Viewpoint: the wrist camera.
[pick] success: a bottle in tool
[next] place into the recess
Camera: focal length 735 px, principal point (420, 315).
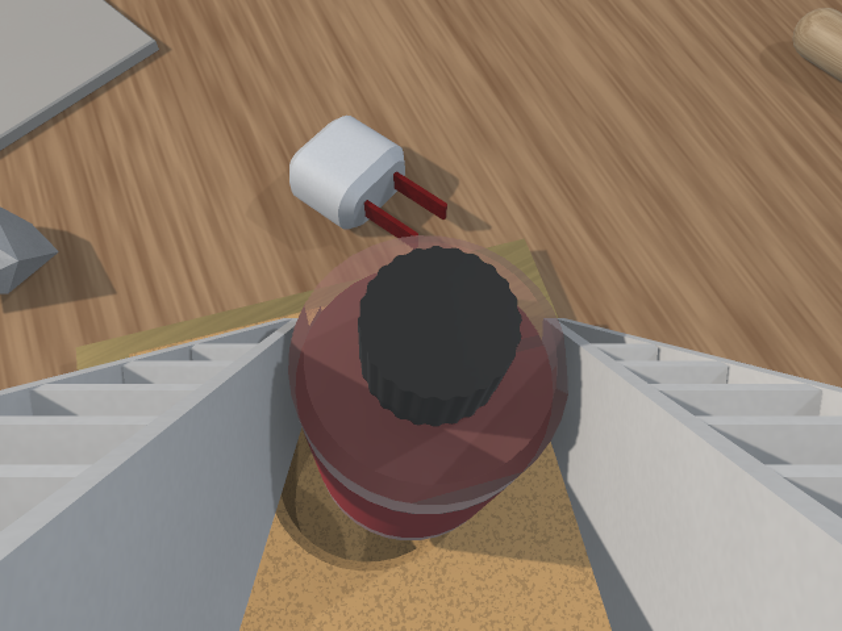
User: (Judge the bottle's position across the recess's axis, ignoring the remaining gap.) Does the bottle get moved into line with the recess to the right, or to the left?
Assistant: left
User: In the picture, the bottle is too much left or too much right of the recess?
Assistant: Too much right
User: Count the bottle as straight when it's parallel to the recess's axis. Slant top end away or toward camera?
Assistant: away
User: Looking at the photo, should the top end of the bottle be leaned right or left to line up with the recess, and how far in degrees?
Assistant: Left, 3°
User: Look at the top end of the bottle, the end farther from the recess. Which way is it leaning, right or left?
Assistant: Right
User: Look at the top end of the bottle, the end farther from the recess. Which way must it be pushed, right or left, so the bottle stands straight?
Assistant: Left
